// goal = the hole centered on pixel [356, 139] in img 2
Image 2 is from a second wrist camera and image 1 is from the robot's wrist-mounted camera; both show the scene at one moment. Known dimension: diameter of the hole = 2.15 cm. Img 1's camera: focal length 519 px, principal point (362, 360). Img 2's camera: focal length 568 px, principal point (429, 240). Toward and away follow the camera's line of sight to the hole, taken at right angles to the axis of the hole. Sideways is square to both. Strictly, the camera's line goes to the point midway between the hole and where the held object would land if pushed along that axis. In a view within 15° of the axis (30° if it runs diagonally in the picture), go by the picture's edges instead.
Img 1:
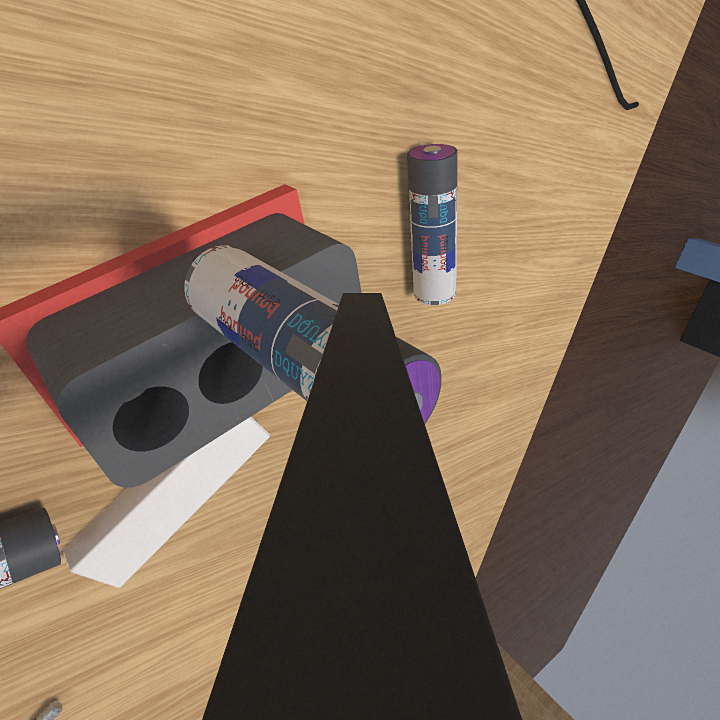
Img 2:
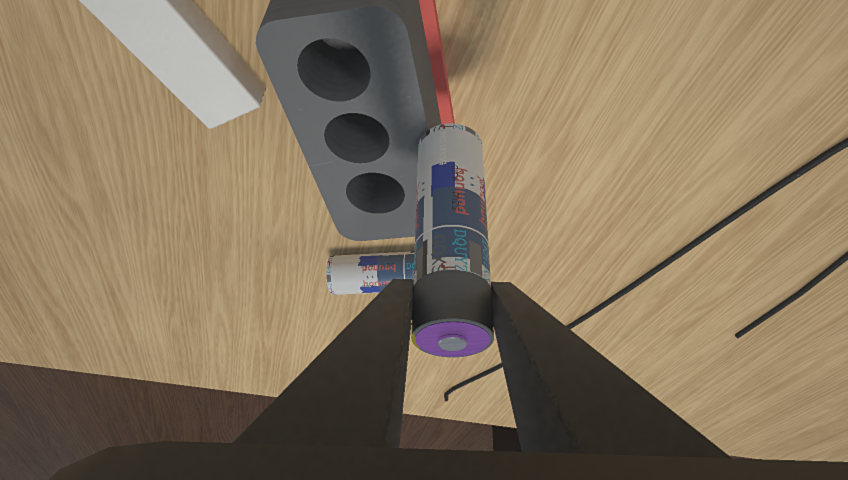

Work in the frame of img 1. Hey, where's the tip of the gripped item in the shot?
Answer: (221, 283)
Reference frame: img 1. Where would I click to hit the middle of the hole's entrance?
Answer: (232, 373)
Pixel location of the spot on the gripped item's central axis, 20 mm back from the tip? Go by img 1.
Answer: (260, 309)
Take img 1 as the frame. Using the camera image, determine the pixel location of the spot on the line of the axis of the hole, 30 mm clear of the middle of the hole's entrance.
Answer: (284, 424)
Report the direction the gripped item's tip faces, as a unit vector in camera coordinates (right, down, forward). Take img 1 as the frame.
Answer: [-0.66, -0.42, 0.63]
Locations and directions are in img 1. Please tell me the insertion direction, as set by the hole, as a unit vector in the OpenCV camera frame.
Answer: [-0.63, -0.44, 0.64]
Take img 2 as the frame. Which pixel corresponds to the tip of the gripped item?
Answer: (450, 147)
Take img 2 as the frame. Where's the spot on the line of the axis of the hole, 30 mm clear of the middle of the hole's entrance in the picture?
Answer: (346, 206)
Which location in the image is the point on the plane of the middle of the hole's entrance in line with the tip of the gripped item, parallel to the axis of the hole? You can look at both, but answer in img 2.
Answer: (450, 143)
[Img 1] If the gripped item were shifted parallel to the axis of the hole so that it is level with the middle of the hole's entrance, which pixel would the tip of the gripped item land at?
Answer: (218, 280)
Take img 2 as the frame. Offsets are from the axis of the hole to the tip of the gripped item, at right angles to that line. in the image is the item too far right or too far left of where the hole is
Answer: too far right
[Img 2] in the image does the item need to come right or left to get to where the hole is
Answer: left
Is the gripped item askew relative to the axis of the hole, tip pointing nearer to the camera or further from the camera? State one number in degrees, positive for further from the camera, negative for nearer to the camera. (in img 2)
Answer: -2.1
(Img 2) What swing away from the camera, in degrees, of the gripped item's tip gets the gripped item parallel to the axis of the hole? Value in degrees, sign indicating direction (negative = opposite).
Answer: 2.1
